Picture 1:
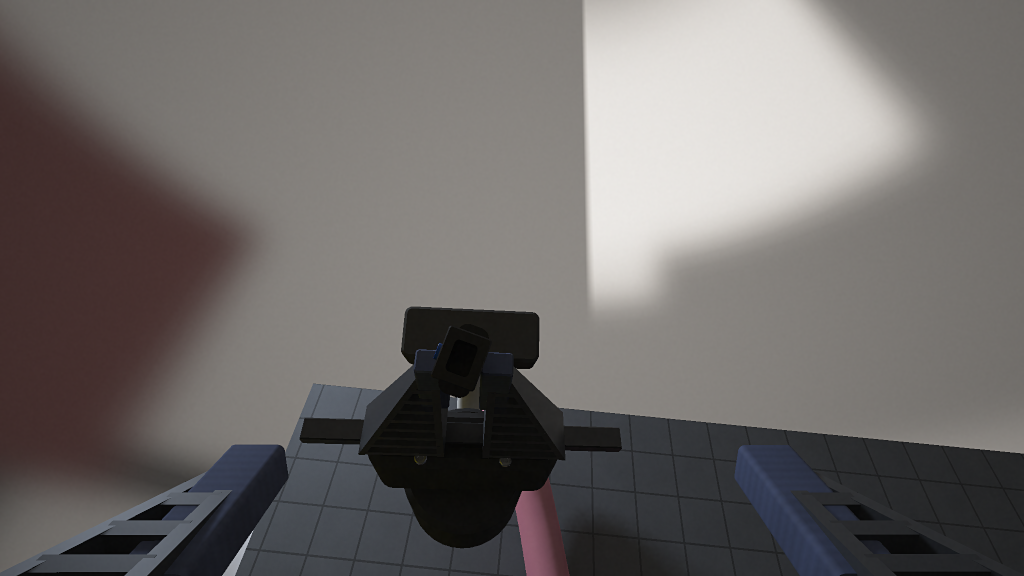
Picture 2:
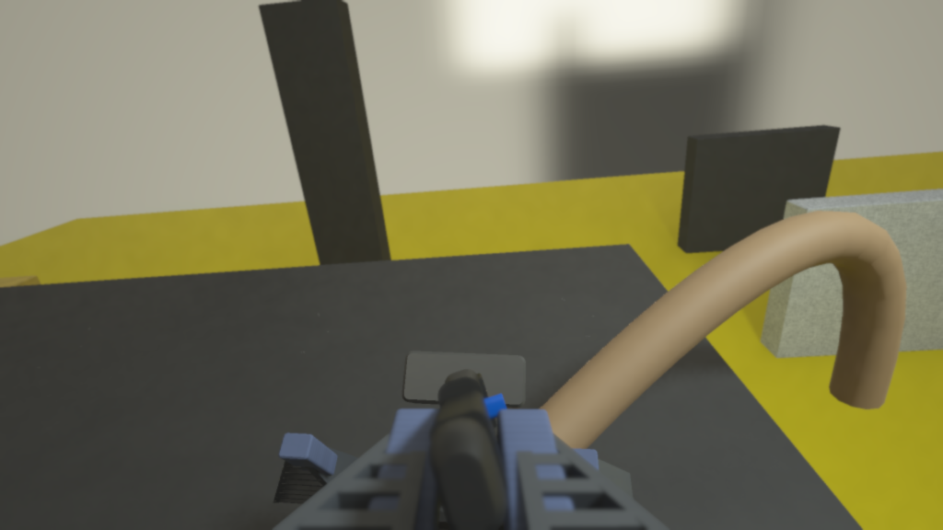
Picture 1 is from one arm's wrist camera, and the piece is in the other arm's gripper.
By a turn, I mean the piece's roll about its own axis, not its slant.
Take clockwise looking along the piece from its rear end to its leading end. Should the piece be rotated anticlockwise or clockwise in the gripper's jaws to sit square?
clockwise
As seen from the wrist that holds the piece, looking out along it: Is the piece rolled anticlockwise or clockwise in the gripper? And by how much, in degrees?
anticlockwise, 17.8 deg
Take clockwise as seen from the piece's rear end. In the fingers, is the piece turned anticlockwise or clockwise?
anticlockwise
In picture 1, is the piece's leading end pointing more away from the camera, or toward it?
toward
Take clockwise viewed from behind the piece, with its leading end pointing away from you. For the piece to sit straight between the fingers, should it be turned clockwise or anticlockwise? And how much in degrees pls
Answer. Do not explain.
clockwise, 17.8 deg
